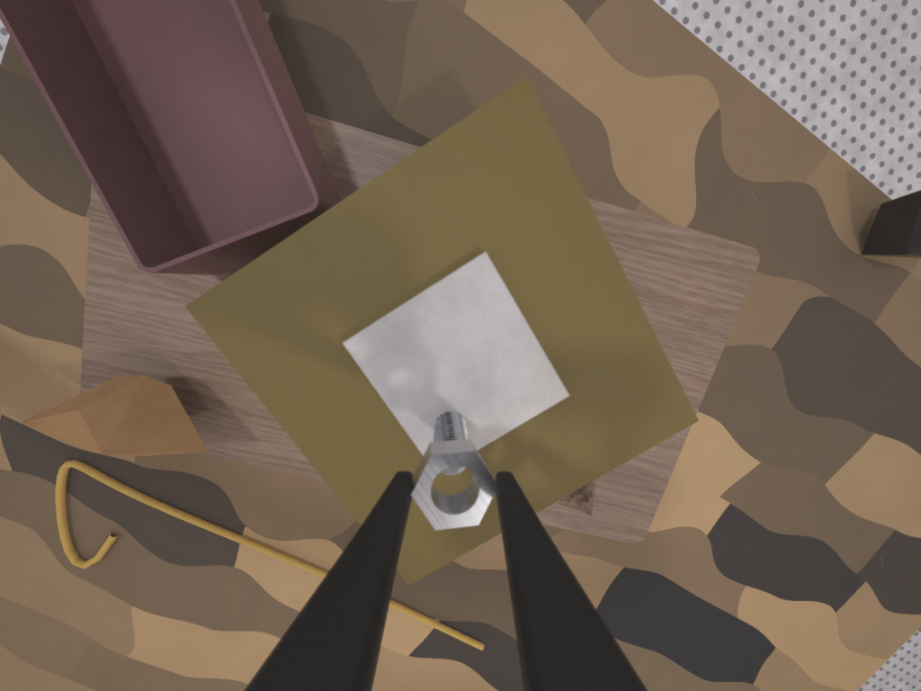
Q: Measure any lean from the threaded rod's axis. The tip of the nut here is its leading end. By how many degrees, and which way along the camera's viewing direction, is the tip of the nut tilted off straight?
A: 9° away from the camera
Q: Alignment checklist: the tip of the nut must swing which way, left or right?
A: right
